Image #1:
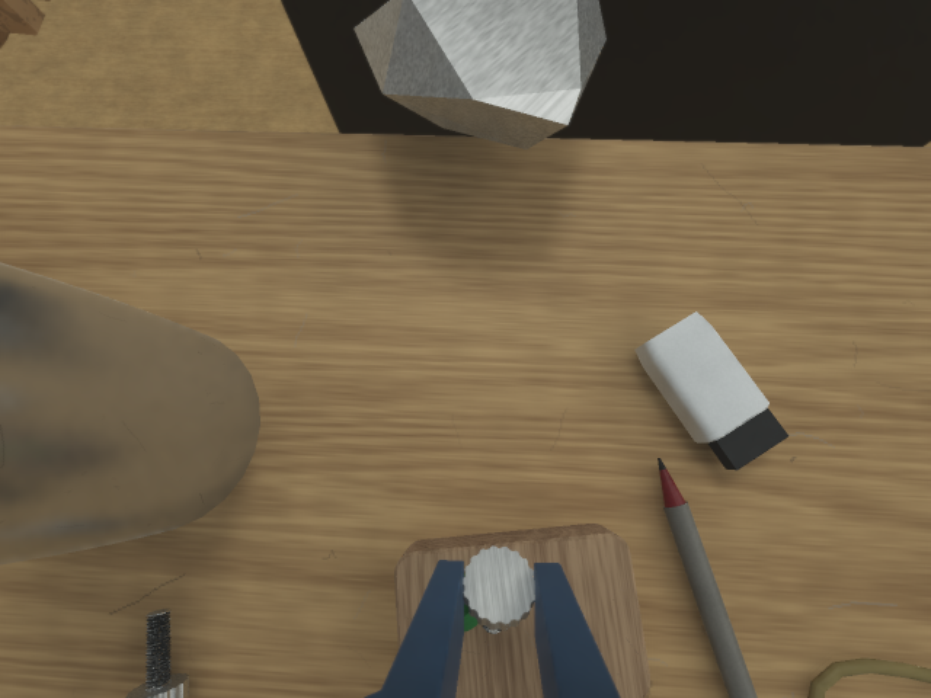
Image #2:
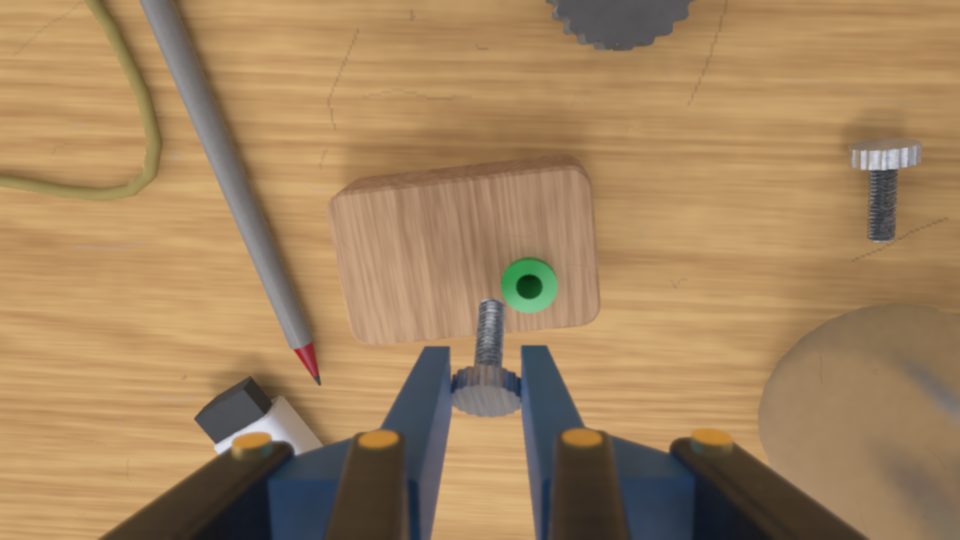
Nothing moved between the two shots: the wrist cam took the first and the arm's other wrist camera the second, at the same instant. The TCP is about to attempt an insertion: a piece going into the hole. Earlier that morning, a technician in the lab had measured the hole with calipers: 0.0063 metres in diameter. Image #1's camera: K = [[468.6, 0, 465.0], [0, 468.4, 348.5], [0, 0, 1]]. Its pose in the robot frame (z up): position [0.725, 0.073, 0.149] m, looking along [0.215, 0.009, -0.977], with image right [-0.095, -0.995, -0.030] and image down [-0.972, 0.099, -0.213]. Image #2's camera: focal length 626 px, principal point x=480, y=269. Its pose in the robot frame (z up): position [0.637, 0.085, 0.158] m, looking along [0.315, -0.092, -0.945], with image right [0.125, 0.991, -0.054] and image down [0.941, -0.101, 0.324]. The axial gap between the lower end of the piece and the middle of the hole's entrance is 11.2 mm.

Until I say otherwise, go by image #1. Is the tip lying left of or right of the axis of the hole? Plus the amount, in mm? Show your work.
Tip at x=492, y=619, hole at x=458, y=603
Gap along the axis ≈ 11.2 mm
Pushed straight in, it lands at x=491, y=604
Its miss has a component of 32.8 px right
Scale that way ≈ 3.98 px/mm
Offset = 32.8 / 3.98 = 8.2 mm
Answer: right, 8.2 mm
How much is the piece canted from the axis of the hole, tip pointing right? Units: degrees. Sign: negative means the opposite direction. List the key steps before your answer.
Tip at x=492, y=619
20 mm back along its center line: x=498, y=588
If it were straight, that would be at x=495, y=657
The difference has a component of 2.0 px right
At about 5.22 px/mm, that's 2.0 / 5.22 = 0.4 mm
Its rear end leans asin(0.4 / 20) = 1° that way, so its tip points left
Answer: -1
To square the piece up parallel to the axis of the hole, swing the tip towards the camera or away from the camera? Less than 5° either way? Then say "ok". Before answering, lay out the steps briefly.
Tip at x=492, y=619
20 mm back along its center line: x=498, y=588
If it were straight, that would be at x=495, y=657
The difference has a component of 63.2 px towards the camera
At about 5.72 px/mm, that's 63.2 / 5.72 = 11.0 mm
Its rear end leans asin(11.0 / 20) = 33° that way, so its tip points away from the camera
Answer: towards
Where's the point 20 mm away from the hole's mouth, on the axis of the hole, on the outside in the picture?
x=454, y=634
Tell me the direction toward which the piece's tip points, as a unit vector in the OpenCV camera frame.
[-0.01, 0.72, 0.70]
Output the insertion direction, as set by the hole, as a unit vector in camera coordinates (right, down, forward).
[0.03, 0.21, 0.98]
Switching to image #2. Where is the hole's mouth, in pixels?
x=529, y=286
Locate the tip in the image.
x=492, y=305
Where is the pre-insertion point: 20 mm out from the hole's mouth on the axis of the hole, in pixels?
x=531, y=321
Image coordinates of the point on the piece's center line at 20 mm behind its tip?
x=486, y=388
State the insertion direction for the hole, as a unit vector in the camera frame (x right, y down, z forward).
[0.05, -0.32, 0.94]
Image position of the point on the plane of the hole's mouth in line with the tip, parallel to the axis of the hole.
x=494, y=287
